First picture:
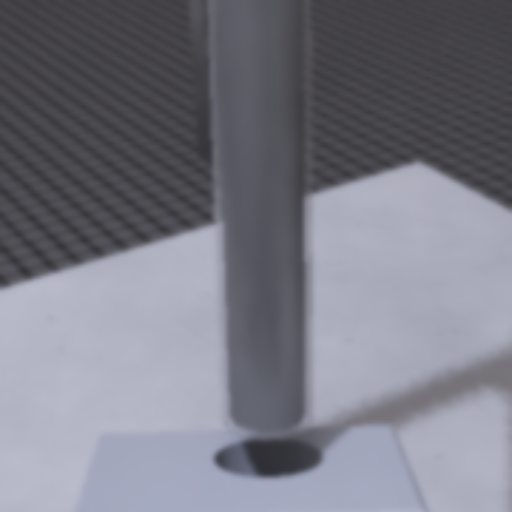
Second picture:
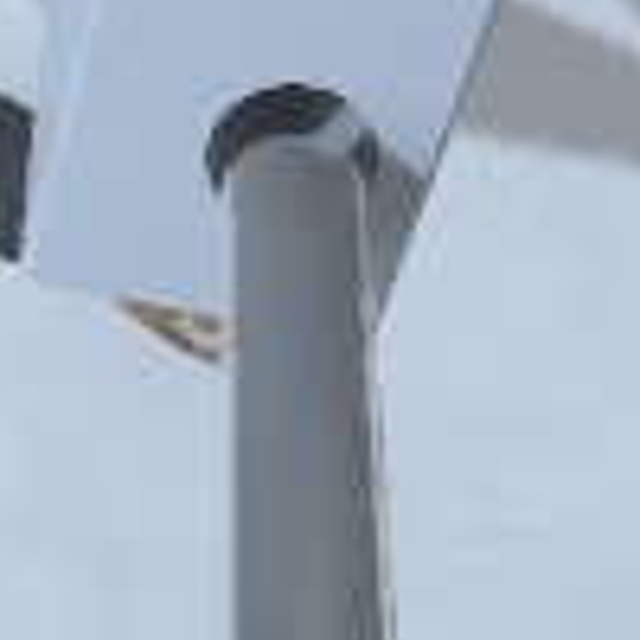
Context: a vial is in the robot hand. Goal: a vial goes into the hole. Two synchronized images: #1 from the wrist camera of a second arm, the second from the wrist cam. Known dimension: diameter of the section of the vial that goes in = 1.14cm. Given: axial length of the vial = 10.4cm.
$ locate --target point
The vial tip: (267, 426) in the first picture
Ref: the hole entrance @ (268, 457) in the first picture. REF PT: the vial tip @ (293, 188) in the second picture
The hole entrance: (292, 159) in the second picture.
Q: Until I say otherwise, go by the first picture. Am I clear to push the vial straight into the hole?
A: Yes. It's lined up and straight, so push it straight in.
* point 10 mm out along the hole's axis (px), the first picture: (266, 382)
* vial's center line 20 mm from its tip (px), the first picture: (264, 269)
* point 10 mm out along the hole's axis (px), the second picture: (294, 231)
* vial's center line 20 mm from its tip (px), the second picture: (298, 342)
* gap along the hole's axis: 4 mm
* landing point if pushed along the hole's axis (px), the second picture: (292, 159)
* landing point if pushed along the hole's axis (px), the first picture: (268, 457)

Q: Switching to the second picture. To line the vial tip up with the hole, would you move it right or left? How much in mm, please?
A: 0 mm

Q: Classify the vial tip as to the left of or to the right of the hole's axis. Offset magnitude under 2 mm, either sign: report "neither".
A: neither
